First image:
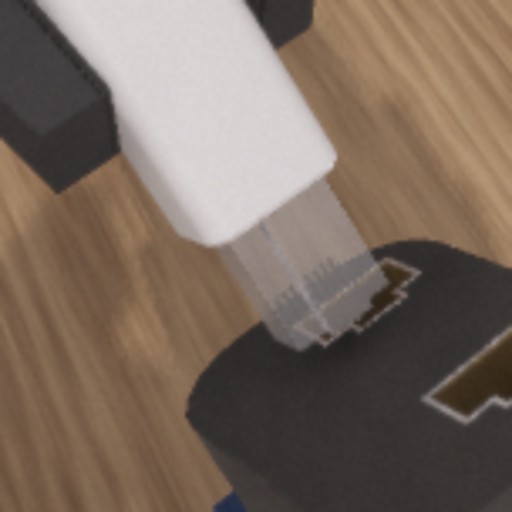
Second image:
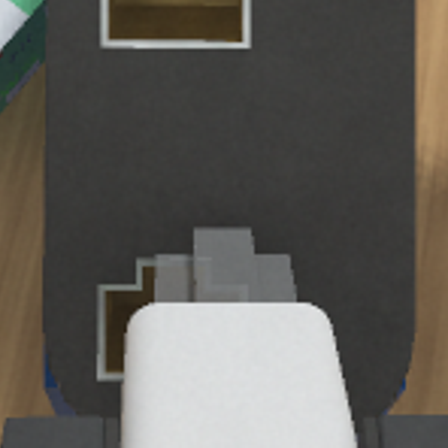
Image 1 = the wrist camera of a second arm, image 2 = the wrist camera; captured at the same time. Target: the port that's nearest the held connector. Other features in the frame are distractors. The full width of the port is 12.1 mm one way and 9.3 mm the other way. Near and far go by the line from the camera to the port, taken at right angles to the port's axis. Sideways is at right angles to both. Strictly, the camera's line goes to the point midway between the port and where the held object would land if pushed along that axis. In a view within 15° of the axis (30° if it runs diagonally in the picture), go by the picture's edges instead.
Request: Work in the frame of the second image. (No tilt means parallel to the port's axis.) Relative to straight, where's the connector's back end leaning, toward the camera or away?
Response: It's leaning away from the camera.
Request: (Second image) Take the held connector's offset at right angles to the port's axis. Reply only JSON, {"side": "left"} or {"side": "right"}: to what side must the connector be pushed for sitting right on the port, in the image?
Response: {"side": "left"}
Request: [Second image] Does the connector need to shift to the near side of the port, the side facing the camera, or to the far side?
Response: far
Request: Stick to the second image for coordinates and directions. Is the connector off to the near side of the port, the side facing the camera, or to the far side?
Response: near
